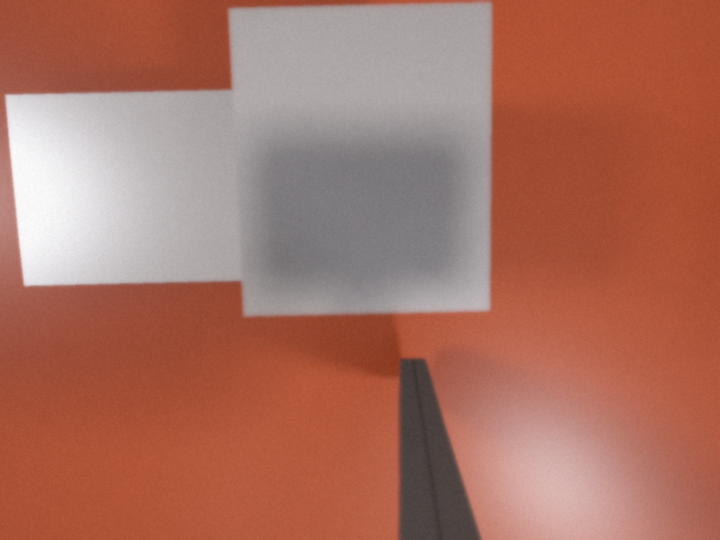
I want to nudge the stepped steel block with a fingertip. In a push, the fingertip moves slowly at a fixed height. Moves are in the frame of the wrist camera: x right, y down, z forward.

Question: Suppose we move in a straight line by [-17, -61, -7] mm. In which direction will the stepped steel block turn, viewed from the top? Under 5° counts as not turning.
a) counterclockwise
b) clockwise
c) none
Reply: a

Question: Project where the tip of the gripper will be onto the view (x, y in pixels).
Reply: [323, 61]
